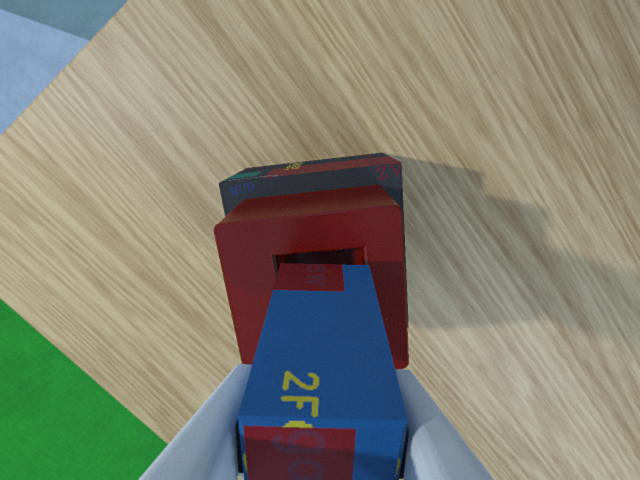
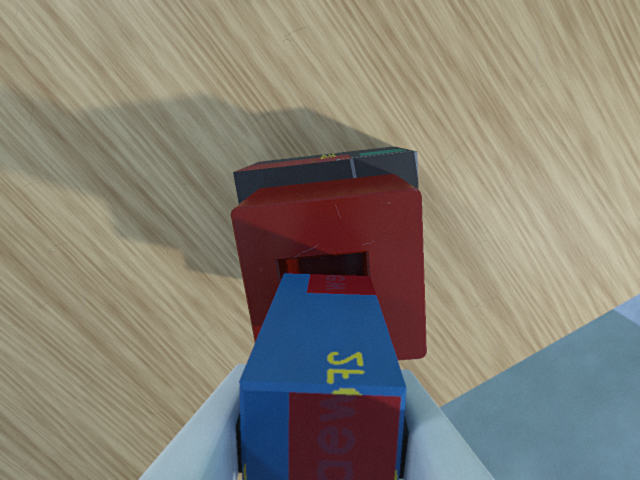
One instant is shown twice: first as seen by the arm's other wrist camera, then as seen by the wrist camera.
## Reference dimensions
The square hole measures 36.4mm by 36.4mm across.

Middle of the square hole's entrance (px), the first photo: [324, 292]
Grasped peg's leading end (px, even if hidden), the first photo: [323, 300]
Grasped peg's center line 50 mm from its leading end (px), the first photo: [322, 405]
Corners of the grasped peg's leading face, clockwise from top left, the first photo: [284, 264], [365, 266], [360, 333], [285, 331]
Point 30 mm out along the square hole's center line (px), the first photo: [323, 333]
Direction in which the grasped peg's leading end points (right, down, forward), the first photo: [0.02, -0.37, 0.93]
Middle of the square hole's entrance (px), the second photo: [326, 297]
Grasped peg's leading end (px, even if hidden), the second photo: [325, 313]
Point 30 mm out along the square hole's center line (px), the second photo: [325, 337]
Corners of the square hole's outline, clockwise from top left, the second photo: [277, 261], [366, 252], [372, 331], [289, 338]
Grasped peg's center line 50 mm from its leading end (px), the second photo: [322, 396]
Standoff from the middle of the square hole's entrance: 10.4 mm
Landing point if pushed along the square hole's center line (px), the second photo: [326, 301]
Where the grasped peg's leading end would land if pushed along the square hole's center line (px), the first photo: [324, 288]

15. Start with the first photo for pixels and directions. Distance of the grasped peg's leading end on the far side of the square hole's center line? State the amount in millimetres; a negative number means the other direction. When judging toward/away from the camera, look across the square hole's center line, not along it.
-1.8

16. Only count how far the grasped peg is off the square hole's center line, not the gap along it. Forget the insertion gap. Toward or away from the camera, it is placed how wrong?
Too much toward the camera

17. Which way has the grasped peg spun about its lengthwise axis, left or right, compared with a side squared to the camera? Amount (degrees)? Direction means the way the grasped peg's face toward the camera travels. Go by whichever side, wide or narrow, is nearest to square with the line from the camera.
0 degrees

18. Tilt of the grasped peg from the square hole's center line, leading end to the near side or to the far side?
Near side

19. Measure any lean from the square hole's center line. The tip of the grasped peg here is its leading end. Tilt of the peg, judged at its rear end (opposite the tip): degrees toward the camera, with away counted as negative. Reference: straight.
-4°

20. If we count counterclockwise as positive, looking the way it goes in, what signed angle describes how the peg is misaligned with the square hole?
-8°

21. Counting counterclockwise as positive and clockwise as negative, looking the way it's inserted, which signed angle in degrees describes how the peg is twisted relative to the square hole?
-8°

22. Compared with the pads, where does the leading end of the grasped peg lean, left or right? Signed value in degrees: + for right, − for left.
0
